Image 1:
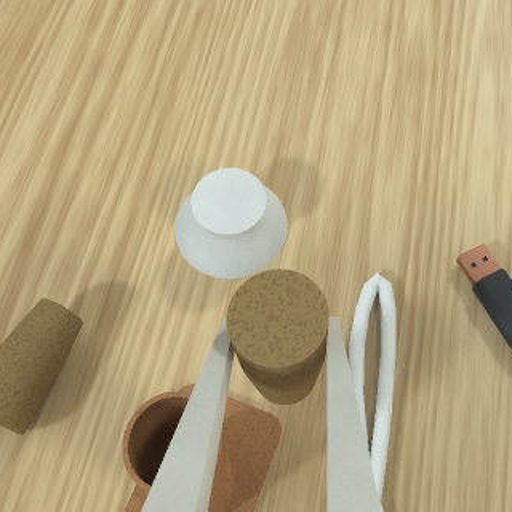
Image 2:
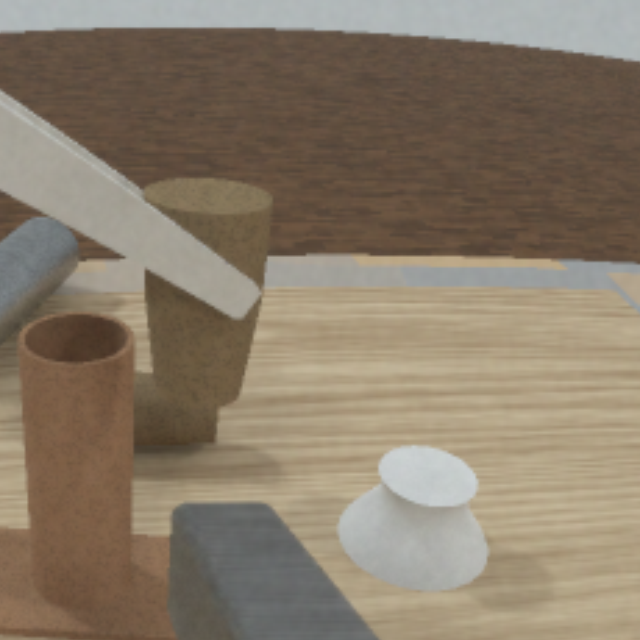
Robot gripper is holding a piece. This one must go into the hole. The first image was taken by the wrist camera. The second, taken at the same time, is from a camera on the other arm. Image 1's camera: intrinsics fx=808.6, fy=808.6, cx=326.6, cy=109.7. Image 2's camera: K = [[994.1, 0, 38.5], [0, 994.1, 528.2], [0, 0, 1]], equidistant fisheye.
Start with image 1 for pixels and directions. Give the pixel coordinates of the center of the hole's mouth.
(172, 441)
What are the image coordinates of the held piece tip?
(285, 372)
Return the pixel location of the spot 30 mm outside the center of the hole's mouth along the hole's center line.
(158, 412)
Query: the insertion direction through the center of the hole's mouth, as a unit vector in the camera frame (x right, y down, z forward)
[-0.05, 0.56, 0.83]
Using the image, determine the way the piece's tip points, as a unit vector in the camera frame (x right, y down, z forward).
[0.00, 0.59, 0.81]
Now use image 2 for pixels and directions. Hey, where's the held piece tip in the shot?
(197, 388)
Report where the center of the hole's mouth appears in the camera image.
(76, 337)
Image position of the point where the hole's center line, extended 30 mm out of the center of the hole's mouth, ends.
(72, 206)
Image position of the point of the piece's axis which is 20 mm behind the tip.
(203, 292)
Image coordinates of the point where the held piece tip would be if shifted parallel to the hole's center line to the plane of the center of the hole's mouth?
(197, 391)
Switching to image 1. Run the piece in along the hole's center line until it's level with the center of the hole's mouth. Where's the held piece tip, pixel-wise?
(285, 373)
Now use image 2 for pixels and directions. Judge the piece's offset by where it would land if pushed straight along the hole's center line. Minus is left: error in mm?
25 mm
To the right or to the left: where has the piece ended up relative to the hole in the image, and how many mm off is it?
To the right, 25 mm
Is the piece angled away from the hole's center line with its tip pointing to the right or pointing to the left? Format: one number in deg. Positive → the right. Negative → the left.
-1
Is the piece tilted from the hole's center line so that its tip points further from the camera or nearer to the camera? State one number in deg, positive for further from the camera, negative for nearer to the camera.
-4
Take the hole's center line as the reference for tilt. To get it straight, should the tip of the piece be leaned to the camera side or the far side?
Lean it 4° to the far side.
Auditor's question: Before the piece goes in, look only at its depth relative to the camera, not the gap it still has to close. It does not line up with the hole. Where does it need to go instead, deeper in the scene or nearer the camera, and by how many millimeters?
Deeper in the scene, 22 mm
